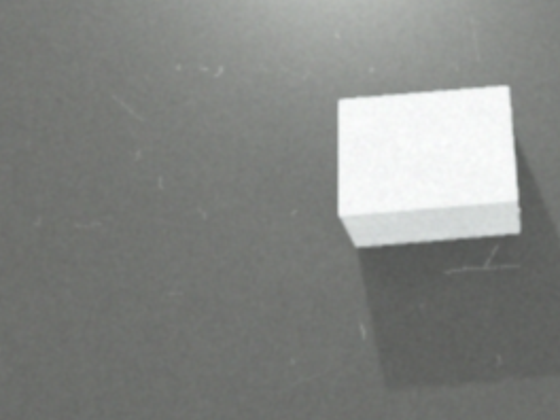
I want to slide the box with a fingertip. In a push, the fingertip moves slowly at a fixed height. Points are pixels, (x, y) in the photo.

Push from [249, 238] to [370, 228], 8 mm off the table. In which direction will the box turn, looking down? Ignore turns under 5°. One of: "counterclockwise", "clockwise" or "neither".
counterclockwise
